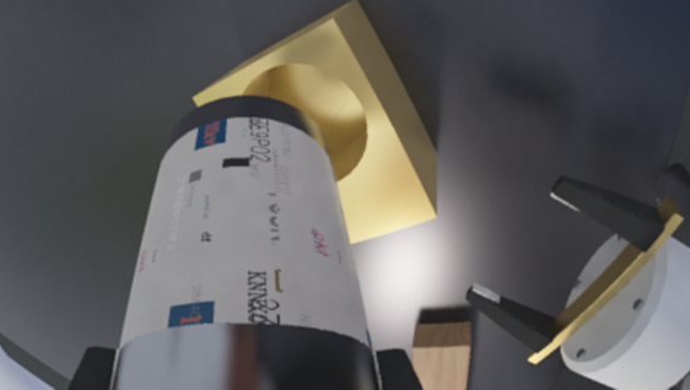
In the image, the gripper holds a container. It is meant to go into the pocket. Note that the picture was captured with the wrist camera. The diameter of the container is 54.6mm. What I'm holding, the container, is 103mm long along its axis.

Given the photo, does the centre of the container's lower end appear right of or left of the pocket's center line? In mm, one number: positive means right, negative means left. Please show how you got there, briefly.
Leading end at (246, 161), pocket at (299, 129)
Gap along the axis ≈ 41.7 mm
Pushed straight in, it lands at (286, 113)
Its miss has a component of 14.3 px left
Scale that way ≈ 2.31 px/mm
Offset = 14.3 / 2.31 = 6.2 mm
Answer: -6.2
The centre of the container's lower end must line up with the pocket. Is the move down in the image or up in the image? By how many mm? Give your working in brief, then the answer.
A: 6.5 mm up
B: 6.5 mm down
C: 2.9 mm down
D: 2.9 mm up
Leading end at (246, 161), pocket at (299, 129)
Gap along the axis ≈ 41.7 mm
Pushed straight in, it lands at (286, 113)
Its miss has a component of 13.9 px up in the image
Scale that way ≈ 2.15 px/mm
Offset = 13.9 / 2.15 = 6.5 mm
Answer: B
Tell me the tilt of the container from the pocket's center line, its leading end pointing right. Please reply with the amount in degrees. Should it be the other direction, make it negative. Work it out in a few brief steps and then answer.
Leading end at (246, 161)
50 mm back along its center line: (246, 291)
If it were straight, that would be at (165, 257)
The difference has a component of 73.3 px right
At about 3.84 px/mm, that's 73.3 / 3.84 = 19.1 mm
Its tail end leans asin(19.1 / 50) = 22° that way, so its leading end points left
Answer: -22
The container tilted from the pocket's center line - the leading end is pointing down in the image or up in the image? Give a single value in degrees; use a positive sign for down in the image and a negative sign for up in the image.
-10
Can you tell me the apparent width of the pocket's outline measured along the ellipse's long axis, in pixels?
136 px
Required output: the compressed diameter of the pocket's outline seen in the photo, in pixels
118 px
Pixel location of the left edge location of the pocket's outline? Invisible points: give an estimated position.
(237, 118)
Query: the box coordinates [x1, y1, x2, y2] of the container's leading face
[171, 97, 321, 212]
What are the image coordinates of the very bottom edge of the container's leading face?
(247, 212)
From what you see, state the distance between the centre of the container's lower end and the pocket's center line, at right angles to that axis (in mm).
9.0 mm
